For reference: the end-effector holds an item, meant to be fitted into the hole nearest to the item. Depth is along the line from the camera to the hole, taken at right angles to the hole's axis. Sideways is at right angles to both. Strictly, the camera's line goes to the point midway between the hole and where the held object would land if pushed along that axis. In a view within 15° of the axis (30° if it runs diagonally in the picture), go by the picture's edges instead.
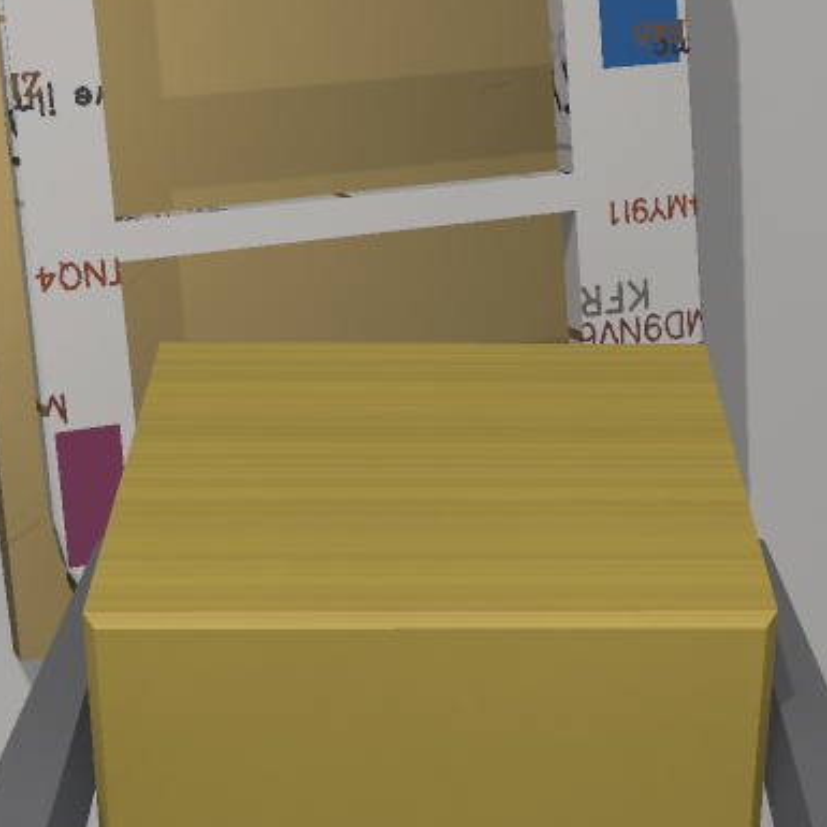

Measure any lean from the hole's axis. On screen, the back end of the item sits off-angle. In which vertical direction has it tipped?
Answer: Down

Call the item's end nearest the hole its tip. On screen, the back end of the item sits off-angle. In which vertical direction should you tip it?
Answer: Up

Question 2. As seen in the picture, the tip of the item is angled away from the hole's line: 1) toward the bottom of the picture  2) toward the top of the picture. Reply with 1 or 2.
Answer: 2

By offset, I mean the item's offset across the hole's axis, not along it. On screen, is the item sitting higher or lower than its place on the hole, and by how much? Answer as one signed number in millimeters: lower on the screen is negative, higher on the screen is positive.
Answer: -5.3 mm

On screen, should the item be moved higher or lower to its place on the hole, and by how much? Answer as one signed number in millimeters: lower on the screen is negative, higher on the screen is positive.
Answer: +5.3 mm

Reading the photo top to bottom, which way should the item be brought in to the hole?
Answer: Toward the top

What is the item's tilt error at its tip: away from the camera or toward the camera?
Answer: The tip is off by 8° away from the camera.

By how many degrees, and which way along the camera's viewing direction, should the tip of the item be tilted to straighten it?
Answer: 8° toward the camera

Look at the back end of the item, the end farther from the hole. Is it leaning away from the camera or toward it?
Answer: Toward it

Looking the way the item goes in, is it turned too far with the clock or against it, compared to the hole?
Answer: With it

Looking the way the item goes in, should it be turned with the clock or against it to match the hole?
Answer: Against it

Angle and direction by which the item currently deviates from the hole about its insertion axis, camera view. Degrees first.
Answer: 2° clockwise
